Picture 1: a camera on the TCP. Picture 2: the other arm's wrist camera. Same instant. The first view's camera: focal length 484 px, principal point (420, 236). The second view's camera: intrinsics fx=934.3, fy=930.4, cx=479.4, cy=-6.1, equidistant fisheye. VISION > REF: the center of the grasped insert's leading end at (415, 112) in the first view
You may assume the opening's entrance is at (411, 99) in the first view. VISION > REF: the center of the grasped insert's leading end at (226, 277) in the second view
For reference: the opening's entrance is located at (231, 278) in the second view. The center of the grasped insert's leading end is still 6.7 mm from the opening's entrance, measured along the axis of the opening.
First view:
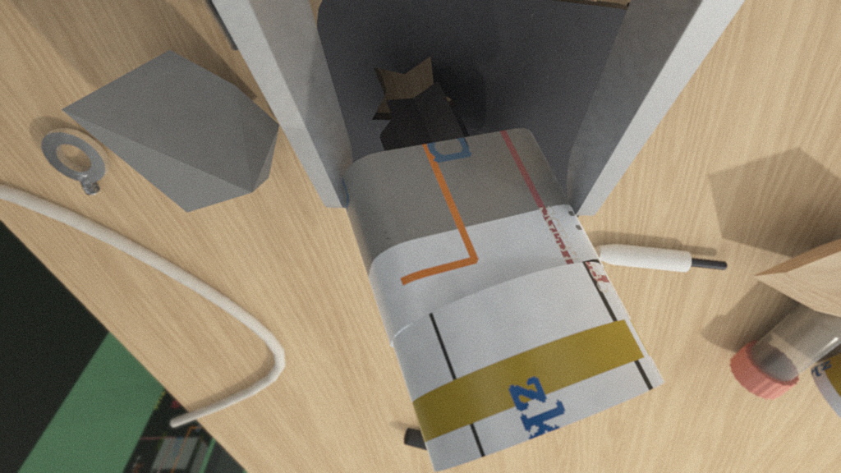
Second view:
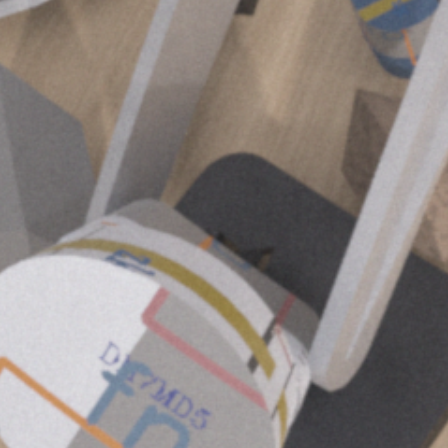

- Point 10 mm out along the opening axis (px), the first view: (408, 114)
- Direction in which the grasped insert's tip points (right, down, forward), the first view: [-0.33, -0.86, 0.38]
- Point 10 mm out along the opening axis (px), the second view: (218, 266)
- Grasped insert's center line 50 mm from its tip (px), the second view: (179, 329)
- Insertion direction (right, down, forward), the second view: [0.11, 0.57, 0.81]
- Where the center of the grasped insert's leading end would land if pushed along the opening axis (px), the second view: (235, 285)
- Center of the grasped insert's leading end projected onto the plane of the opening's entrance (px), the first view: (417, 102)
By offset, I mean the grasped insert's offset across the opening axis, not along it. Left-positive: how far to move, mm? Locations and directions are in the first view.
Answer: 2 mm
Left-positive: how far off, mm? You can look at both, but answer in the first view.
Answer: -2 mm
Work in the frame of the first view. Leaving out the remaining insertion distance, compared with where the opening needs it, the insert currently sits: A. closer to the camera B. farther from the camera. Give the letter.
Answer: B
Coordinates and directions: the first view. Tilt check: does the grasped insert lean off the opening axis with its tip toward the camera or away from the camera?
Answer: Toward
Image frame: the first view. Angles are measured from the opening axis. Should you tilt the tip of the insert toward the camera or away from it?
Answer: away
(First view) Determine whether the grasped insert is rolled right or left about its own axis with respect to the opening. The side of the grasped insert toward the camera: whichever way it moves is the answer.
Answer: Right
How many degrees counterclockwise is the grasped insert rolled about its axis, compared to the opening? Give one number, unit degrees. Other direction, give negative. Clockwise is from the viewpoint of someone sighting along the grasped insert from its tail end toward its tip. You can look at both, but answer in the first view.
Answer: -3
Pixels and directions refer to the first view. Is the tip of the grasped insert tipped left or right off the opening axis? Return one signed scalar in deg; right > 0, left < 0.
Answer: -26
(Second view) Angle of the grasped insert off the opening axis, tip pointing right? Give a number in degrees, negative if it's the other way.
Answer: -9
